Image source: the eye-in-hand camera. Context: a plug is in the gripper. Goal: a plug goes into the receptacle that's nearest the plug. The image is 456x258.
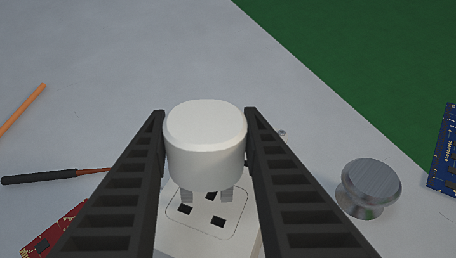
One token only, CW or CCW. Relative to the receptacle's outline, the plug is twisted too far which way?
CCW
